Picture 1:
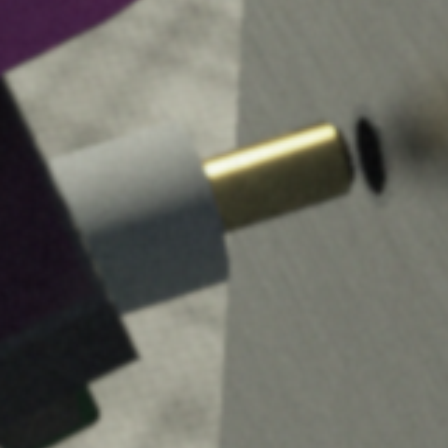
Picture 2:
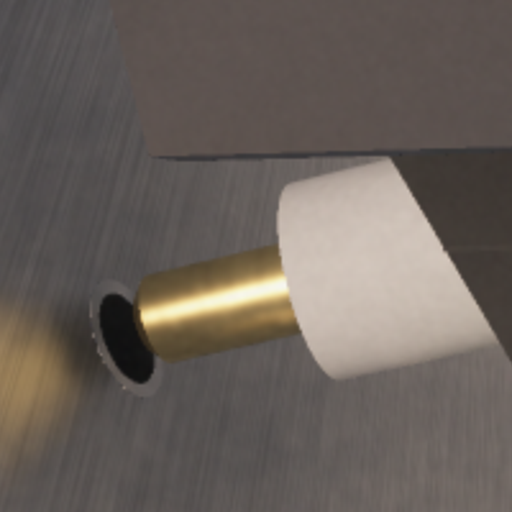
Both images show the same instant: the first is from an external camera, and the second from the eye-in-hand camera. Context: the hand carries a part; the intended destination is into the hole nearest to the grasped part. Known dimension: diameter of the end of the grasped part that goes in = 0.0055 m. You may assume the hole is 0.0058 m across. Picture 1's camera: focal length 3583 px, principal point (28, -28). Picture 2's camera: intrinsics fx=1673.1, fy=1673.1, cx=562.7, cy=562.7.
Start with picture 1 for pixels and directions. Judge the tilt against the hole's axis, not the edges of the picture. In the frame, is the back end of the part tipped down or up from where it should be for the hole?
down
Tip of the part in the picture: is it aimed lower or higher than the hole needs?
higher
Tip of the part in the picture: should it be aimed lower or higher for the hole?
lower
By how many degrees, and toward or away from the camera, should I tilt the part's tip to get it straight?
5 degrees, away from the camera.
